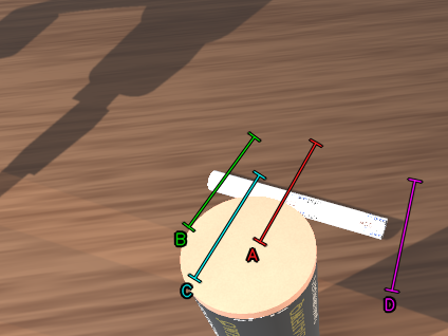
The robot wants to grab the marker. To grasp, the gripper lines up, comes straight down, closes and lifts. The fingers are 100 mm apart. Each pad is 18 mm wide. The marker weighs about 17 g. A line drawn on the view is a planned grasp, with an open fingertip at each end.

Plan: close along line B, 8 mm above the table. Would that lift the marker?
Yes.
